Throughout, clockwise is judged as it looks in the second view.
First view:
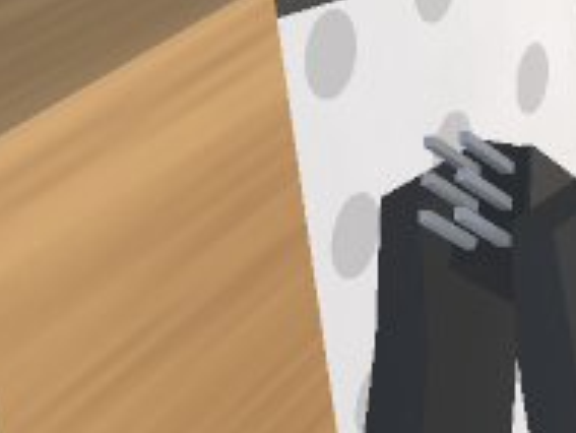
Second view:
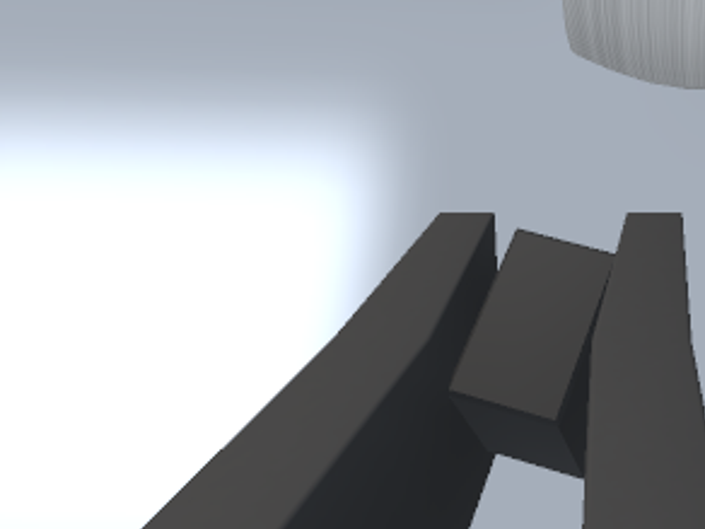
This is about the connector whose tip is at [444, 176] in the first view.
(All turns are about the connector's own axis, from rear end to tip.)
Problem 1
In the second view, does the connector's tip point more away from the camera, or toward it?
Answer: away

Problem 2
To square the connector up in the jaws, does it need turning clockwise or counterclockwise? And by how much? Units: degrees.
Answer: counterclockwise, 14.4°
